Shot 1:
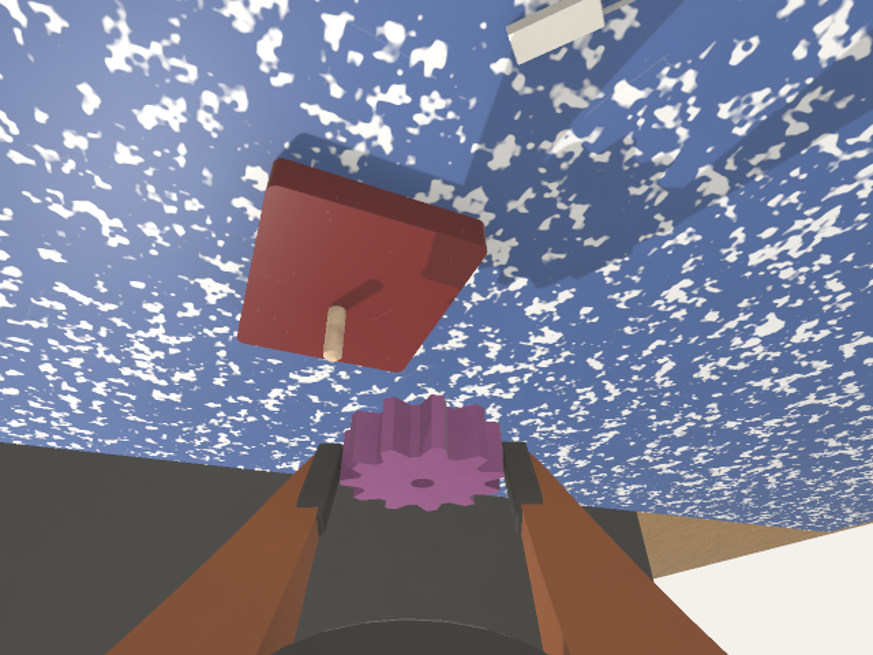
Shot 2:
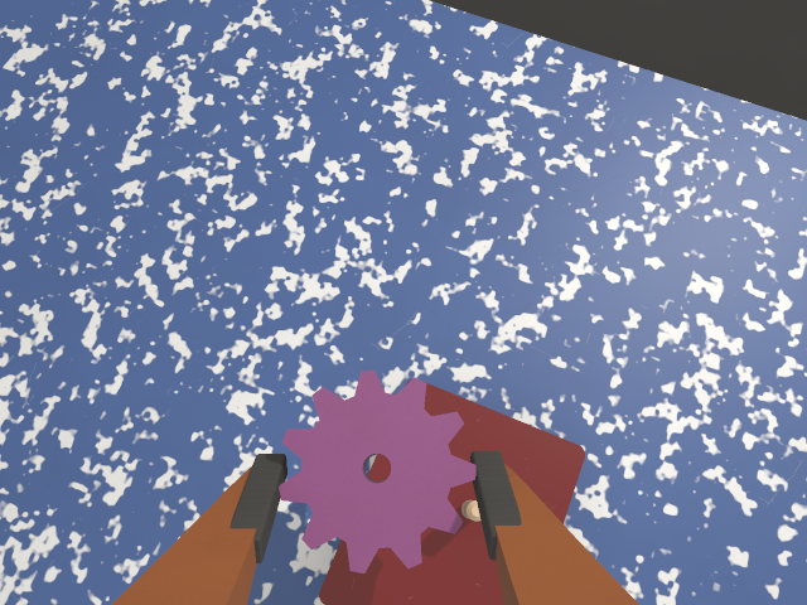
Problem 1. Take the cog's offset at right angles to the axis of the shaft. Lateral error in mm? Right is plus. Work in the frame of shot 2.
-31.8 mm
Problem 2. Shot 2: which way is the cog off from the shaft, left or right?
left
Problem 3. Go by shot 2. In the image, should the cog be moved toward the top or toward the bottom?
Bottom
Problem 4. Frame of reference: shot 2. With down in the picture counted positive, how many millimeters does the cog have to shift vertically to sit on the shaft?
13.0 mm
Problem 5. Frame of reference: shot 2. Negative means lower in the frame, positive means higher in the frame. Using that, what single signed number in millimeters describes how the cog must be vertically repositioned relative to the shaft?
-13.0 mm
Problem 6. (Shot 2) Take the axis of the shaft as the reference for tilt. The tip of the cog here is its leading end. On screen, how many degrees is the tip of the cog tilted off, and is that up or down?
3°, up
